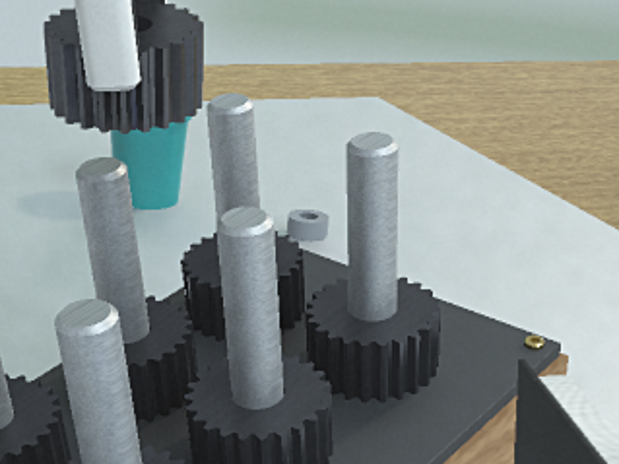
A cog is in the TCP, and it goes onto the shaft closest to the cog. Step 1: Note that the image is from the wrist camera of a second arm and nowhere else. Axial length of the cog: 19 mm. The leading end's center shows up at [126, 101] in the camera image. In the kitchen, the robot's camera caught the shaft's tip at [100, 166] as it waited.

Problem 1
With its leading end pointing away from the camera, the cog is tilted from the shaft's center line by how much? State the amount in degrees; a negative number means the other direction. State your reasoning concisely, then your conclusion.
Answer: If it were straight, the cog would be seen about 68° from end-on
It's seen about 67° from end-on
Its tail end leans 68 - 67 = 1° nearer to the camera, so its leading end points further from the camera
Answer: 1
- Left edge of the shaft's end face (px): [79, 168]
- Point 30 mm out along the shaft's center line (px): [82, 49]
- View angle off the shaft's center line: 65°
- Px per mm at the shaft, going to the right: 4.0
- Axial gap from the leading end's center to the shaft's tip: 16.7 mm
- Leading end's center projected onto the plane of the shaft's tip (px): [135, 164]
